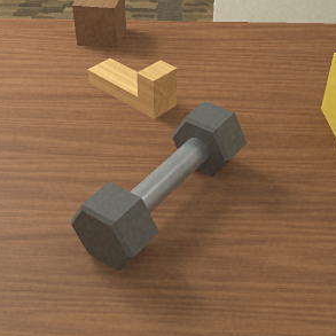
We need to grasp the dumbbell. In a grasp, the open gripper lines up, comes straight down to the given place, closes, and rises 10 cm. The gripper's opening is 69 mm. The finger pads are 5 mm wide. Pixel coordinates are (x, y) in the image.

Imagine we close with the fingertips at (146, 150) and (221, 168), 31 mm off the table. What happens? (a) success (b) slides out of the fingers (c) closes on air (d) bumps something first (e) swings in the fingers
b
